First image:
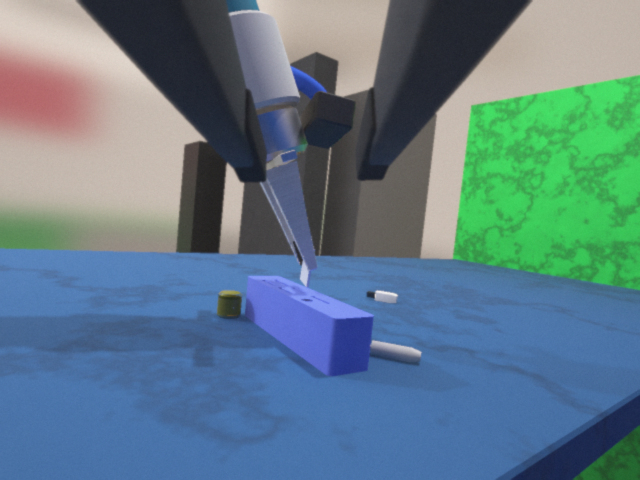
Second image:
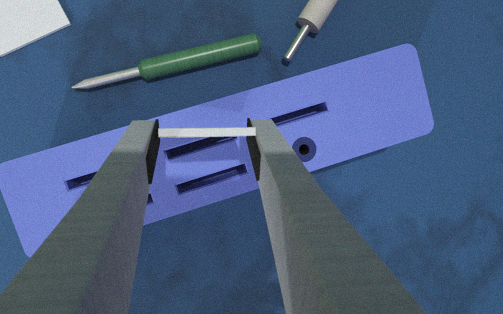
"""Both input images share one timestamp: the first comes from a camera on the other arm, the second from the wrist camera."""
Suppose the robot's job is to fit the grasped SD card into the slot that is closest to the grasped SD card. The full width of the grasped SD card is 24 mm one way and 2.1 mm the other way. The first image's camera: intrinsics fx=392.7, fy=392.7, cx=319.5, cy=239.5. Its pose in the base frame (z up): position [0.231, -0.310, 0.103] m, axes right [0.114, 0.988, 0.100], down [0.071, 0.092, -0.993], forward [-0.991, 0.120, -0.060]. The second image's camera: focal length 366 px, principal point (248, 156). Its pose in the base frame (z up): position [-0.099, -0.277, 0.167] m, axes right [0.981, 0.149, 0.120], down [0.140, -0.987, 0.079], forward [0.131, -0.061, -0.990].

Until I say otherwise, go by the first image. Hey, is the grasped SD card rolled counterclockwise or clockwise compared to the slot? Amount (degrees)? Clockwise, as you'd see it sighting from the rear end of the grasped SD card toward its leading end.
clockwise, 16 degrees
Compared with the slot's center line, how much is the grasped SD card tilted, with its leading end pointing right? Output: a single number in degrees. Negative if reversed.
-3
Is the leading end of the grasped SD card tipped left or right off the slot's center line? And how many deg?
left, 3 degrees
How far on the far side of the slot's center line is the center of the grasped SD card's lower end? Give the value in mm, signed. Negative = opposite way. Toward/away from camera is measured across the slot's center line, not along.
+2.0
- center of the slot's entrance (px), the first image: (299, 290)
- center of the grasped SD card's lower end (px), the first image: (304, 283)
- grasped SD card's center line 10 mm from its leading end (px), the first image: (305, 271)
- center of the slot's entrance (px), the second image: (201, 144)
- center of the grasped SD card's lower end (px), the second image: (197, 134)
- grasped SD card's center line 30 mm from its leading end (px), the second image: (207, 132)
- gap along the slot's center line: 6.1 mm
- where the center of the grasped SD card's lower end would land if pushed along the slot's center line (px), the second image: (198, 133)
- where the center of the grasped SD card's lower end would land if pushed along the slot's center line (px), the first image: (303, 290)
